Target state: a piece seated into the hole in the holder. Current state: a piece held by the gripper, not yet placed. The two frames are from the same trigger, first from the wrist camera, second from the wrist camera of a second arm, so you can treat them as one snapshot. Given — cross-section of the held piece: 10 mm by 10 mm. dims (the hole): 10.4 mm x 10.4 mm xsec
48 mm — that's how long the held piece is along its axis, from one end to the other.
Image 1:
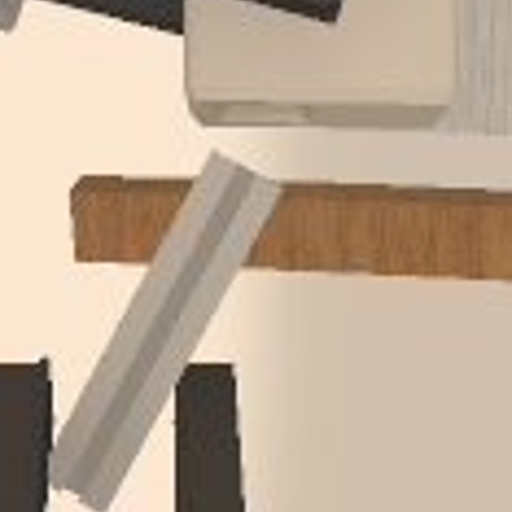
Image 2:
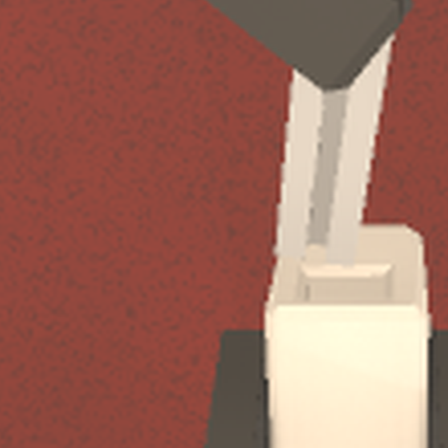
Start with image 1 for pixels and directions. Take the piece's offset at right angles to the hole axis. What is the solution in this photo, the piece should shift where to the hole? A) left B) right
B
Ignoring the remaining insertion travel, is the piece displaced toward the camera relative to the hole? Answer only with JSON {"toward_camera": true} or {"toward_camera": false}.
{"toward_camera": true}
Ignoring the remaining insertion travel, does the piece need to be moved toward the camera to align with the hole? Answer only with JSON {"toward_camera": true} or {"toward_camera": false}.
{"toward_camera": false}
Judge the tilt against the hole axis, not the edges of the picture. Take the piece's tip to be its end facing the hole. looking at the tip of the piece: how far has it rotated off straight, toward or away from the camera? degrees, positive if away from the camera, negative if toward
-8.8°
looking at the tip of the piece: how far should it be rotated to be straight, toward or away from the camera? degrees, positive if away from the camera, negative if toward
+8.8°
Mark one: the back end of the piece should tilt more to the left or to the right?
right
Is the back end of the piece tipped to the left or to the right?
left
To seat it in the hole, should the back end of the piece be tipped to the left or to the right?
right
